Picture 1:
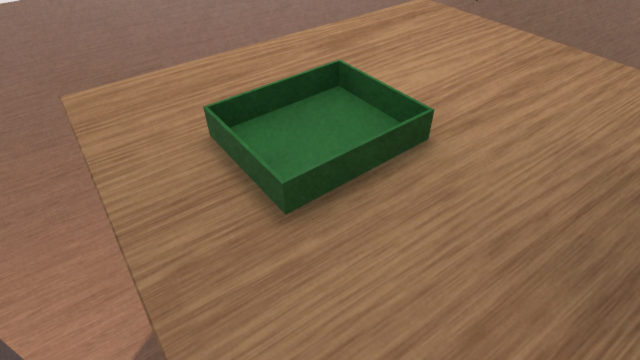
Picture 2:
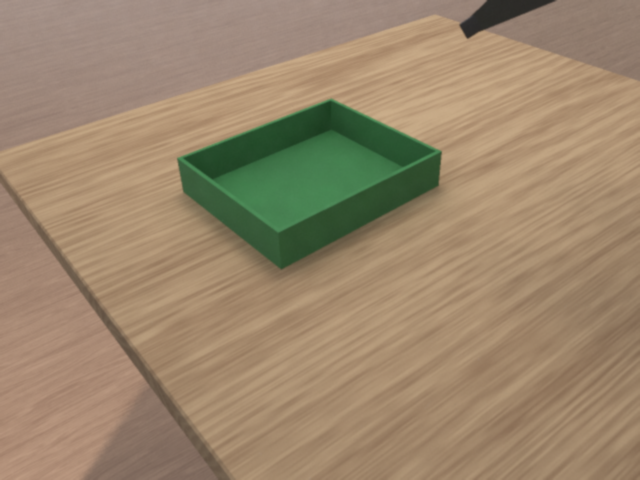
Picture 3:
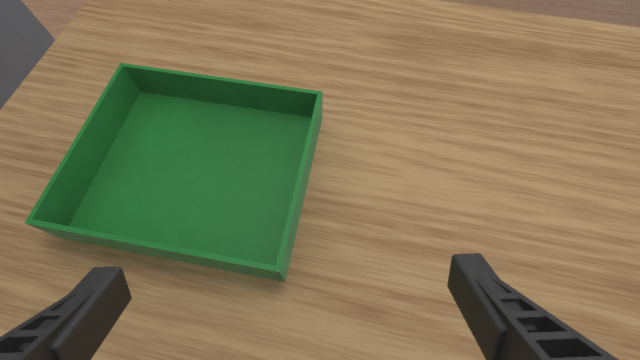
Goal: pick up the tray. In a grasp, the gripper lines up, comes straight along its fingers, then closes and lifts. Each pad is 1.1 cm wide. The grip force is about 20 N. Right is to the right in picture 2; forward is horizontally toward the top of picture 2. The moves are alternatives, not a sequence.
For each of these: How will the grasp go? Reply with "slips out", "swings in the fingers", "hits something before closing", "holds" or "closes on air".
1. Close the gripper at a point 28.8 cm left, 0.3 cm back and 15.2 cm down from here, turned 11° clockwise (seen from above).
holds
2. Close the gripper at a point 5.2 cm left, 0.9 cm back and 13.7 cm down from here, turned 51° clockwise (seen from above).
slips out
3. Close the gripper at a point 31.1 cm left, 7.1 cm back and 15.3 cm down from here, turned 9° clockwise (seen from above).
hits something before closing
